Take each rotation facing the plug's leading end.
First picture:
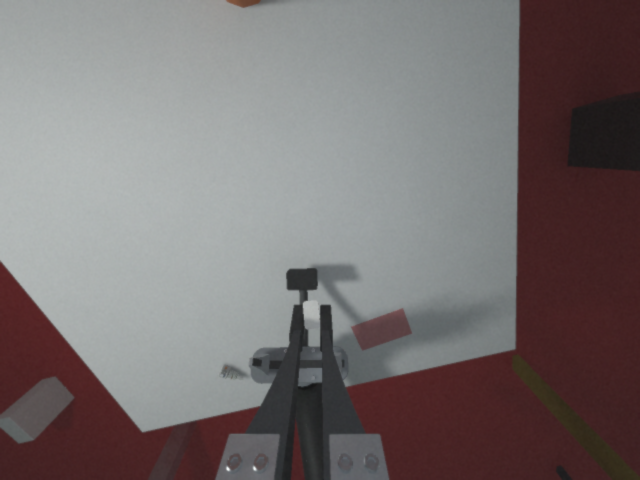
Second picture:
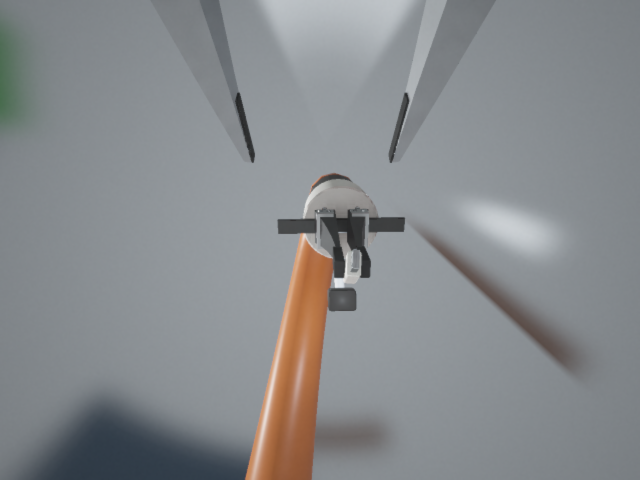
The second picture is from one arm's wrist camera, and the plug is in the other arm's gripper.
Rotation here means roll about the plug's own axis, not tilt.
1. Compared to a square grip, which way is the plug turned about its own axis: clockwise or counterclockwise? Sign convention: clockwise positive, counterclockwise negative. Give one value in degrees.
6

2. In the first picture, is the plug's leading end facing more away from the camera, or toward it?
away
